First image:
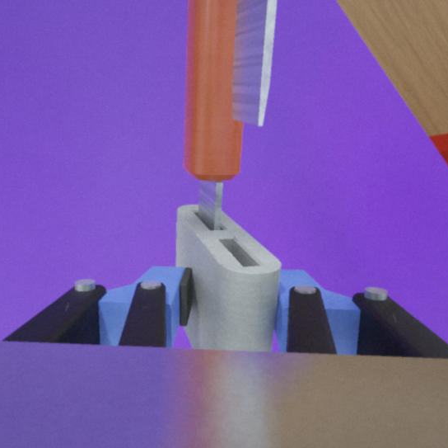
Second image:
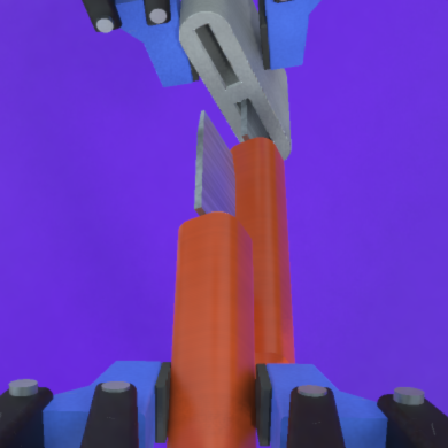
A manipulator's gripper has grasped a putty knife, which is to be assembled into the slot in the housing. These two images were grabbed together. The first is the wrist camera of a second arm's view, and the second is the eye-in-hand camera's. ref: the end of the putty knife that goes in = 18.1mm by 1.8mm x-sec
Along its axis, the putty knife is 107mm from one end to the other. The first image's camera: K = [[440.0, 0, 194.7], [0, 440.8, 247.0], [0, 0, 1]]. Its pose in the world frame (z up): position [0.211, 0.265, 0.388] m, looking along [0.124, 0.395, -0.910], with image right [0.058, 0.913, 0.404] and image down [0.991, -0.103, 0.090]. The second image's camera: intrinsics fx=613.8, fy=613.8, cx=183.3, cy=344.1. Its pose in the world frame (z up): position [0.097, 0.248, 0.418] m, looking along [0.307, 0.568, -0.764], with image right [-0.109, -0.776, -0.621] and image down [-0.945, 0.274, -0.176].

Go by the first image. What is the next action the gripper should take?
It's lined up and straight, so guide it straight in.
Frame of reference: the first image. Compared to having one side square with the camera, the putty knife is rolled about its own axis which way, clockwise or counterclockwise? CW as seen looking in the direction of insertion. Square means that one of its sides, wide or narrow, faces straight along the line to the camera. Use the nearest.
counterclockwise
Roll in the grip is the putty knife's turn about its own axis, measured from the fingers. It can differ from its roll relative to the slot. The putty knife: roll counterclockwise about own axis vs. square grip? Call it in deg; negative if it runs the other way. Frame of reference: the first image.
27
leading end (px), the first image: (246, 122)
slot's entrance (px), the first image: (238, 249)
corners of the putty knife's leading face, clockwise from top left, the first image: (232, 119), (236, 119), (262, 125), (258, 125)
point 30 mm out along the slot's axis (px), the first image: (247, 122)
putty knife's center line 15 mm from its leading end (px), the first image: (251, 48)
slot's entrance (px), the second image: (217, 57)
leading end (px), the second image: (217, 133)
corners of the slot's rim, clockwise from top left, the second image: (194, 31), (207, 24), (239, 82), (226, 87)
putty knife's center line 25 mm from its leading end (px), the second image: (216, 207)
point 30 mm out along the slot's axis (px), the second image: (216, 134)
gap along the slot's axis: 30.0 mm
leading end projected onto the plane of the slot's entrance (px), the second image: (218, 57)
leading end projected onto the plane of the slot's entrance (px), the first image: (237, 249)
